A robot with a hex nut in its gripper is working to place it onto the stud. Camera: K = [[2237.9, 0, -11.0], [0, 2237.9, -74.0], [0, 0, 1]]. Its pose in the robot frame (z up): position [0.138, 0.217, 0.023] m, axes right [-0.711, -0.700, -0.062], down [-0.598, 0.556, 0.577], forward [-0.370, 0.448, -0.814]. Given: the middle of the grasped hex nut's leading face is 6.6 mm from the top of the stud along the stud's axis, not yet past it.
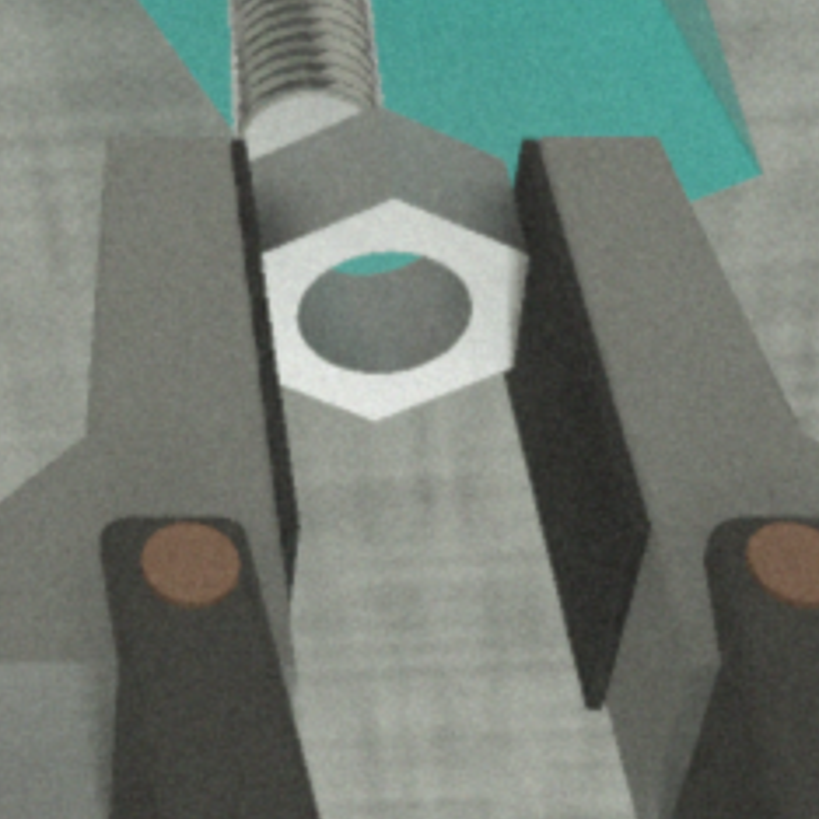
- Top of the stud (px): [311, 150]
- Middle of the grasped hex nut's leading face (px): [367, 214]
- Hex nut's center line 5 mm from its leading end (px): [377, 272]
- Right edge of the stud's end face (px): [385, 144]
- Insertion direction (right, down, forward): [0.06, -0.58, 0.81]
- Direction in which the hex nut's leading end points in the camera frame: [0.02, -0.59, 0.81]
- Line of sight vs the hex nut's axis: 44 deg
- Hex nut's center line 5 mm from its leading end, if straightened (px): [373, 271]
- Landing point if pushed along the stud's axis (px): [359, 145]
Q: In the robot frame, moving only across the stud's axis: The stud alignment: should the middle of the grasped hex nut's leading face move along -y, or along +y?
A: +y
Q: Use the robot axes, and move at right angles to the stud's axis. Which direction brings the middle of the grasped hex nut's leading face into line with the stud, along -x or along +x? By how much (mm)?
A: +x, 1.8 mm
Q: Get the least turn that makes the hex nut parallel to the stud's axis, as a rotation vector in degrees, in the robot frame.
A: [-1, 2, 0]
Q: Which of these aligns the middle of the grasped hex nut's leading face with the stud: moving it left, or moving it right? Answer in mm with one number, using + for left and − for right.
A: +3.1
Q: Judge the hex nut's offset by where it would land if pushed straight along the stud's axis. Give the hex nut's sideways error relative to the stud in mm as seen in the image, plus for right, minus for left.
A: +3.1 mm
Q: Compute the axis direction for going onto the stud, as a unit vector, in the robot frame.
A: [0.00, 0.00, -1.00]
